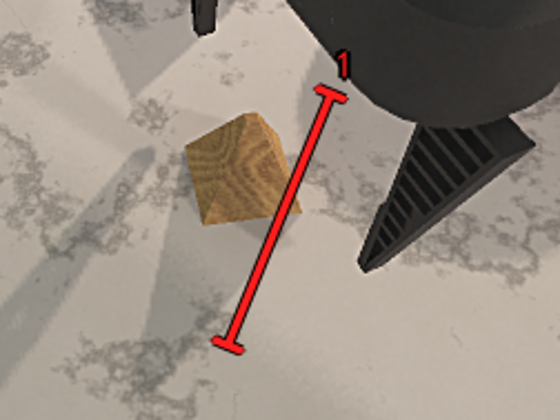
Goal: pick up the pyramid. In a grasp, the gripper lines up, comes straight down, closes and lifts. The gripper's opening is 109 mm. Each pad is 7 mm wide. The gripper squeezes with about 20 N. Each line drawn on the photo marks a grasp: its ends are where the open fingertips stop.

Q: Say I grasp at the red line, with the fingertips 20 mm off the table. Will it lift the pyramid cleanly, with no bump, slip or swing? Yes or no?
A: No
